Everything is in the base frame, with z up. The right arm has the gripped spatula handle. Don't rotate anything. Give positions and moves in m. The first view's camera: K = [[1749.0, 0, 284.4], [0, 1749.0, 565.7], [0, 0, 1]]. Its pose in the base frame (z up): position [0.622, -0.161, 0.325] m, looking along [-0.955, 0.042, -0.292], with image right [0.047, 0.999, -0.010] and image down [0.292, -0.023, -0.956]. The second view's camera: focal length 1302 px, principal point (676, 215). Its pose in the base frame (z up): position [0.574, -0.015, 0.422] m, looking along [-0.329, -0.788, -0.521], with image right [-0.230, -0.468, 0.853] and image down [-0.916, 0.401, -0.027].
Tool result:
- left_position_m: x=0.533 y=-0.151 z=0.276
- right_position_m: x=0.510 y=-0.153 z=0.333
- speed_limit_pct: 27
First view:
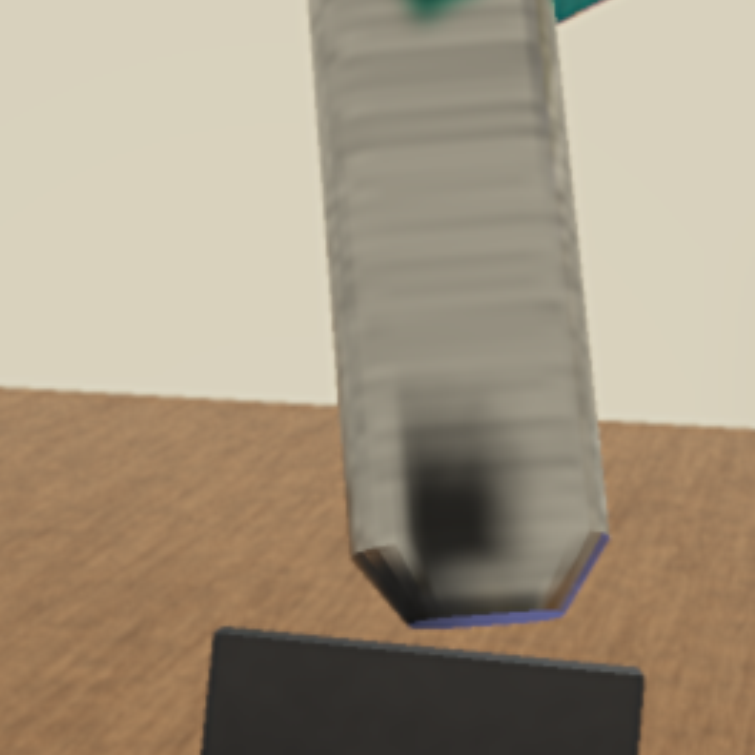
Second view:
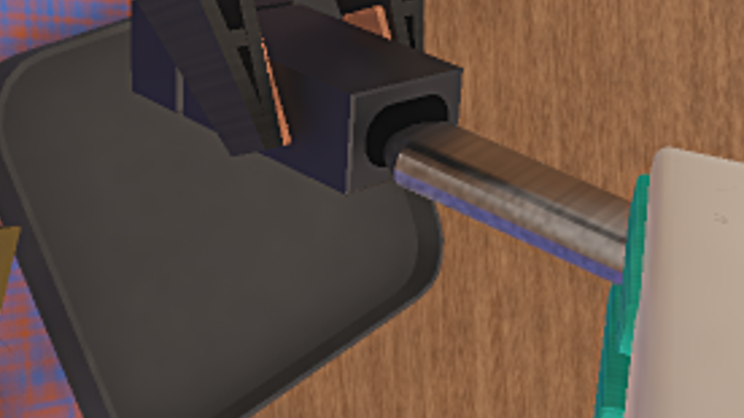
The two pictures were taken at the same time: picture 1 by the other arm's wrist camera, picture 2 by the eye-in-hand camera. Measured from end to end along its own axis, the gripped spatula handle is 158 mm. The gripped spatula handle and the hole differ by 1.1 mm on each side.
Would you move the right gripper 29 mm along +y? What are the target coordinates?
x=0.510 y=-0.124 z=0.333
